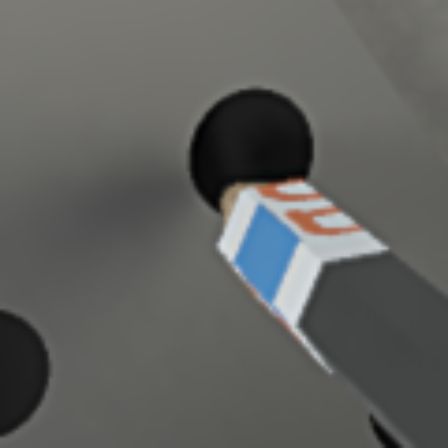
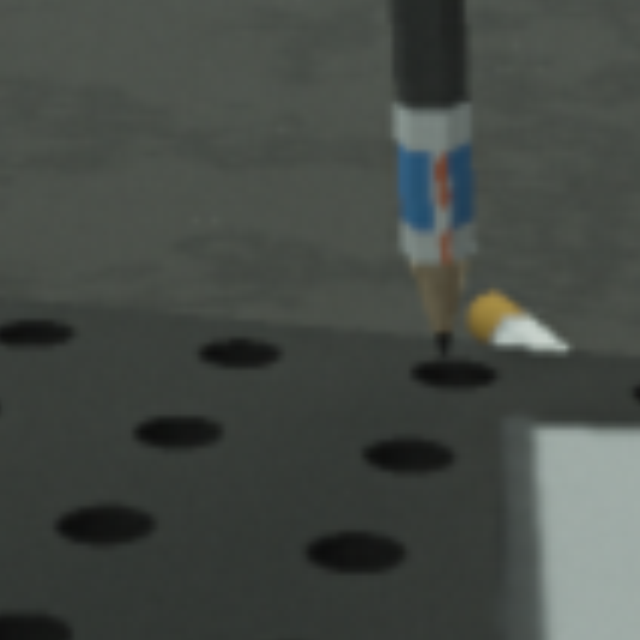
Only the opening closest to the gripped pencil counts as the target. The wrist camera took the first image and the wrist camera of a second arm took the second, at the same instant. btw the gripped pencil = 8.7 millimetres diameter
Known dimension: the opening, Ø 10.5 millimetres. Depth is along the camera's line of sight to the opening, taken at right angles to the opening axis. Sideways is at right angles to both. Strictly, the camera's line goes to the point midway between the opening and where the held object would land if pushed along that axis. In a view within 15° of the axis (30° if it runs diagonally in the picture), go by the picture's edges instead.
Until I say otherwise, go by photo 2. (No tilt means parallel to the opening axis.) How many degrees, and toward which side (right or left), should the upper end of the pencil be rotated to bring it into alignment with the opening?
4.0° to the right

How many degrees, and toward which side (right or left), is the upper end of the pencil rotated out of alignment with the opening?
4.0° to the left

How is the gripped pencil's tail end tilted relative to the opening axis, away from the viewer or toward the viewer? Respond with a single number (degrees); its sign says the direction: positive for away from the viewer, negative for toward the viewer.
-4.3

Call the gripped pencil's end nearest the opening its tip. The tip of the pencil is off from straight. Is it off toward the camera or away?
away

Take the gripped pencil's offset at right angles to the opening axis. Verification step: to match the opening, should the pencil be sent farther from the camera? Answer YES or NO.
YES

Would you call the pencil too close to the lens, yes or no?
Yes

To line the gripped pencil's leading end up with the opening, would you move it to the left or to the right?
right

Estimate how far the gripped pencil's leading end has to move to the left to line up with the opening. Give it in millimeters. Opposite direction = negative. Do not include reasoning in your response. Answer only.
-1.3

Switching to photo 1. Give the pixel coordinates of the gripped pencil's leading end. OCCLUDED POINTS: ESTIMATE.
(227, 191)

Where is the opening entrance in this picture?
(251, 154)

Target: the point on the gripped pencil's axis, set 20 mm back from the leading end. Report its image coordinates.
(305, 262)

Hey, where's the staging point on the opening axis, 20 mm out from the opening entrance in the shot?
(358, 215)

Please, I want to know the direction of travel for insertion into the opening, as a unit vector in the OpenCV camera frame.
[-0.31, -0.16, 0.94]

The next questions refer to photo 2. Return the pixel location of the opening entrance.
(454, 374)

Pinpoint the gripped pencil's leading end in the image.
(444, 354)

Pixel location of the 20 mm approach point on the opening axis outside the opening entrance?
(459, 215)

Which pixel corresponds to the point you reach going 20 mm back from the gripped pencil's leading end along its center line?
(436, 197)

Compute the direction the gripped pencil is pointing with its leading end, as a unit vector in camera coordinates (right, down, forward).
[0.06, 0.93, 0.36]

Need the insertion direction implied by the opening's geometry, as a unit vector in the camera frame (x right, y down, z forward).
[-0.02, 0.96, 0.29]

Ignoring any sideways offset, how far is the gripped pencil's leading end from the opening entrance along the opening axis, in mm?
3.8 mm

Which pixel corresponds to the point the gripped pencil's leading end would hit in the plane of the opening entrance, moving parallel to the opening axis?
(443, 384)

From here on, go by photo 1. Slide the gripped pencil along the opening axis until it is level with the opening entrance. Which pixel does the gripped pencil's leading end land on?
(209, 179)

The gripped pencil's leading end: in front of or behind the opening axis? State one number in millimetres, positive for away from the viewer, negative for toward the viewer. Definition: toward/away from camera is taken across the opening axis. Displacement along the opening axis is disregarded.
-2.0

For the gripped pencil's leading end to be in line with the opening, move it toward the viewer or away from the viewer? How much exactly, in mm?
2.0 mm away
